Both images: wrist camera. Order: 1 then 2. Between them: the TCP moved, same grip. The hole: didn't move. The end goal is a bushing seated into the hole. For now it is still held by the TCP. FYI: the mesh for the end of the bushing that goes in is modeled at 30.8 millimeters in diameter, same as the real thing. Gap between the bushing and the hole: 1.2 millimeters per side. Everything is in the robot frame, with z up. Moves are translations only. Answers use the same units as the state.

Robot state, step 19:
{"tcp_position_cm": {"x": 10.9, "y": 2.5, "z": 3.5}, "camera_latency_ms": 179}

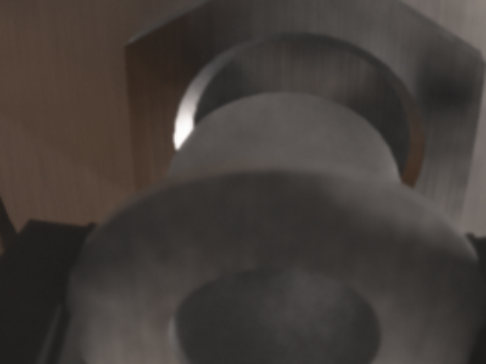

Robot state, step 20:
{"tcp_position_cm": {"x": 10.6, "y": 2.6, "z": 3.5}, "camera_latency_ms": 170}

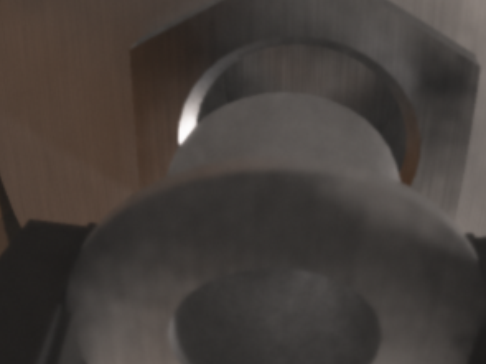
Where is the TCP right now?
{"x": 10.6, "y": 2.6, "z": 3.5}
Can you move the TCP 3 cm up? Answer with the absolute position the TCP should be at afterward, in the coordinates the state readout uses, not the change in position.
{"x": 10.6, "y": 2.6, "z": 6.5}
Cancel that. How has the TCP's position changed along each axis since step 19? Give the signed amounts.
{"x": -0.3, "y": 0.1, "z": 0.0}
